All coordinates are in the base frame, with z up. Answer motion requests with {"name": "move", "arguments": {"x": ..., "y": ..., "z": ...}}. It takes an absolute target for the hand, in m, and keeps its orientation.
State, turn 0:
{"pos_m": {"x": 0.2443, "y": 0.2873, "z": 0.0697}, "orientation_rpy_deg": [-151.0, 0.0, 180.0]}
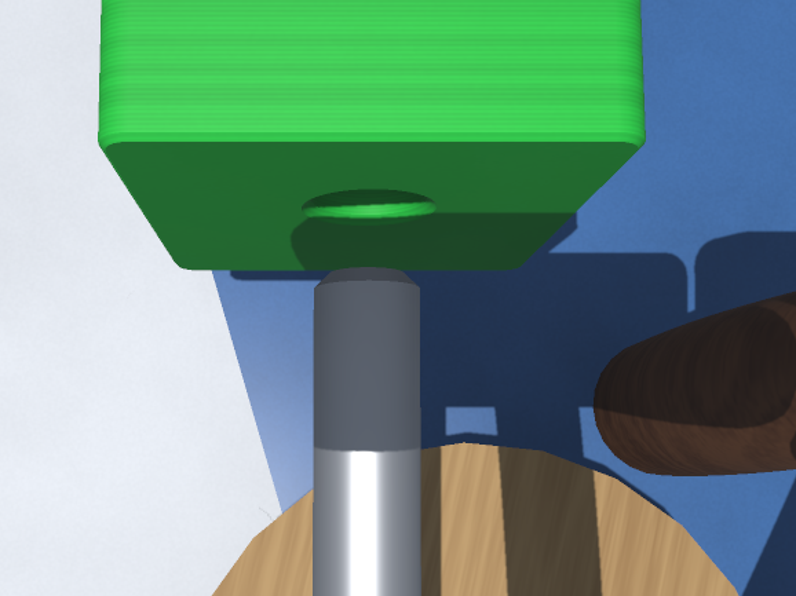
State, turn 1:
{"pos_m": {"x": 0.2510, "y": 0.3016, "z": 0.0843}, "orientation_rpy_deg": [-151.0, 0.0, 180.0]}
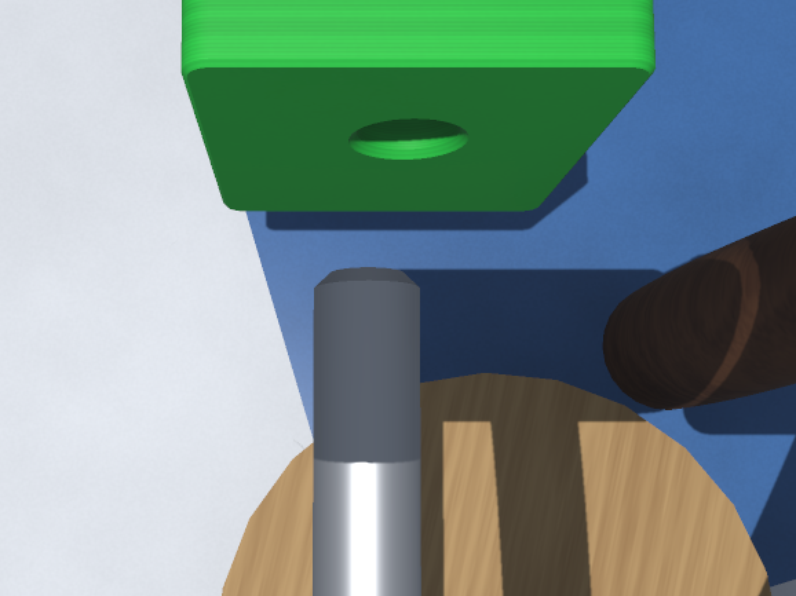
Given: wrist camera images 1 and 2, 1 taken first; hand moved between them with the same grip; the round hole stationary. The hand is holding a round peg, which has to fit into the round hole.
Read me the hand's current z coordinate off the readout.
0.0843
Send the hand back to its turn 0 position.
{"name": "move", "arguments": {"x": 0.2443, "y": 0.2873, "z": 0.0697}}
